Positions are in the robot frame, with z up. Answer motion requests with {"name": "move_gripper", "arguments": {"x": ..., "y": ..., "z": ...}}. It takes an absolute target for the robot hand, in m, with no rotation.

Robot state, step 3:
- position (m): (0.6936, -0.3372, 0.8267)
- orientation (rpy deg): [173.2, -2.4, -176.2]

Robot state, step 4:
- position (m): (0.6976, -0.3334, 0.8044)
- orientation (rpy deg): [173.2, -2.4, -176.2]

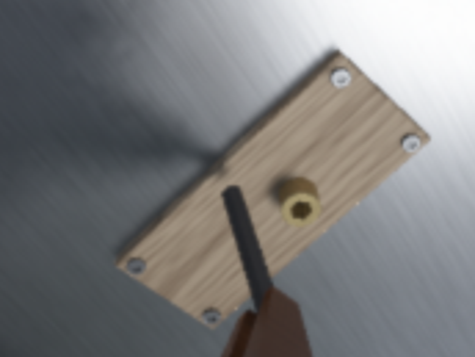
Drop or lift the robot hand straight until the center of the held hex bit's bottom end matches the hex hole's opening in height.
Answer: {"name": "move_gripper", "arguments": {"x": 0.6976, "y": -0.3334, "z": 0.8024}}
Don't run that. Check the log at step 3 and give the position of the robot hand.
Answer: (0.6936, -0.3372, 0.8267)
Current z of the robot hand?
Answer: 0.8044
